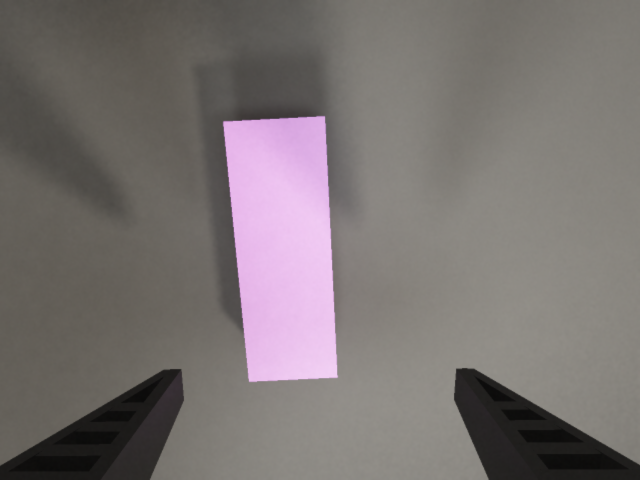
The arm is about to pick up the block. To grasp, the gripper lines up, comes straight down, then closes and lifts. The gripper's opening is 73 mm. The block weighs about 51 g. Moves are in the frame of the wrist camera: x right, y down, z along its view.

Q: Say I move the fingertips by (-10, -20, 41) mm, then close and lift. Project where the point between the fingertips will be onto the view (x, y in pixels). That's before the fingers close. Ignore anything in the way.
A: (290, 291)

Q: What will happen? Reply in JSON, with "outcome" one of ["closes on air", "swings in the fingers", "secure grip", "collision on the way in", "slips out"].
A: {"outcome": "secure grip"}

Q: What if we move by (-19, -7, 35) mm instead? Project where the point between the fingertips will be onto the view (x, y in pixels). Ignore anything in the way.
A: (265, 330)
